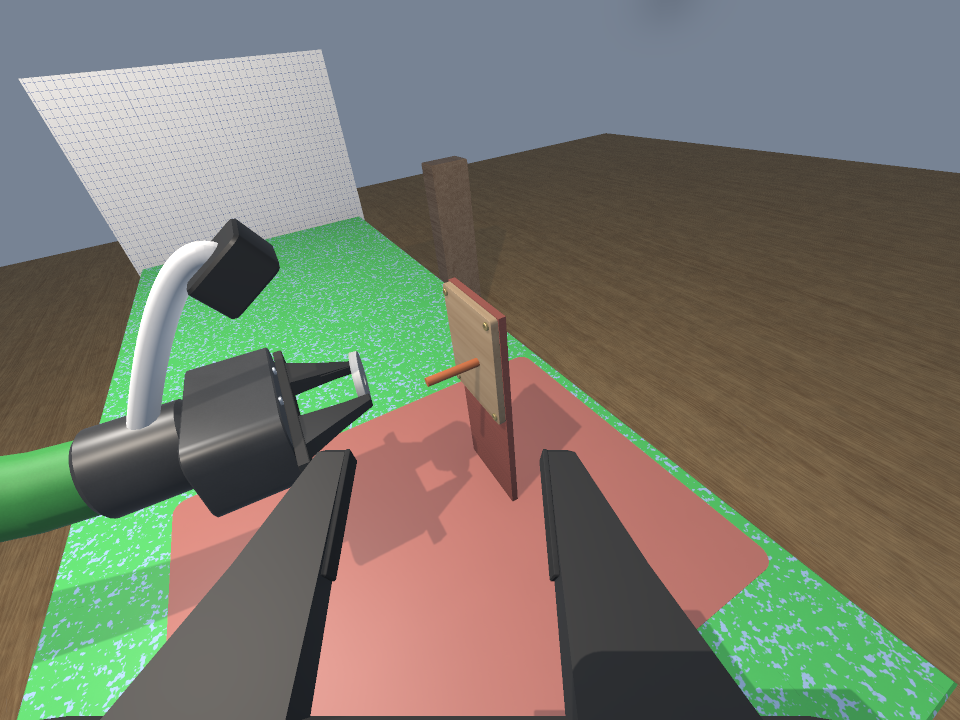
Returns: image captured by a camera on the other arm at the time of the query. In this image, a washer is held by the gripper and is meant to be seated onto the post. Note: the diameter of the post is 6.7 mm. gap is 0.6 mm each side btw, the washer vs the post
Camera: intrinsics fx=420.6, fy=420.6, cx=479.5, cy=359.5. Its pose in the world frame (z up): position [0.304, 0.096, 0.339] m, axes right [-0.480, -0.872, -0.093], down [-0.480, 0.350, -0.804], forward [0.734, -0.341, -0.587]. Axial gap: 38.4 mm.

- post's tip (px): [426, 382]
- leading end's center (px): [364, 379]
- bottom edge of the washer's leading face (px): [371, 407]
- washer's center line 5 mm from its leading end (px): [356, 381]
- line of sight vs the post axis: 78°
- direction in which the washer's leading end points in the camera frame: [0.95, -0.25, 0.18]
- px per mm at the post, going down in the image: 1.4
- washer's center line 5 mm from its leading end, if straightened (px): [357, 382]
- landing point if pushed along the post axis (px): [417, 359]
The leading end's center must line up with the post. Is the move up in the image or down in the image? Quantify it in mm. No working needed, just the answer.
17.5 mm down
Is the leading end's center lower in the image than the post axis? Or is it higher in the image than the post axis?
higher
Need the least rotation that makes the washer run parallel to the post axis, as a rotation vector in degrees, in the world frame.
[0, 0, 12]
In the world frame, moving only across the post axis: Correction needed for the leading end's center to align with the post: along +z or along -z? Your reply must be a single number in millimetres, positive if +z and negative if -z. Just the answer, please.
-14.0
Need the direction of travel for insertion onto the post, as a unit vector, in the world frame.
[0.00, -1.00, 0.00]
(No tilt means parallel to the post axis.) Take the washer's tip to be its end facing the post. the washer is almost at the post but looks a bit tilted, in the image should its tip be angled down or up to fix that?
its tip should be angled up.
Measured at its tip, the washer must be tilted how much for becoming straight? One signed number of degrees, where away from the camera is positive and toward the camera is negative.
+10°
